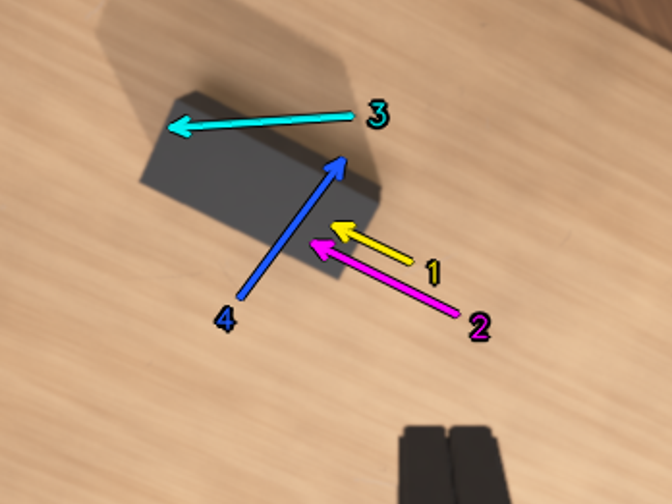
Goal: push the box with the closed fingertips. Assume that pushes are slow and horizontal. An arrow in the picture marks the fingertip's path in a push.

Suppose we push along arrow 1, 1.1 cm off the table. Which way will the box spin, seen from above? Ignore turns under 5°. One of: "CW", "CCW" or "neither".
neither
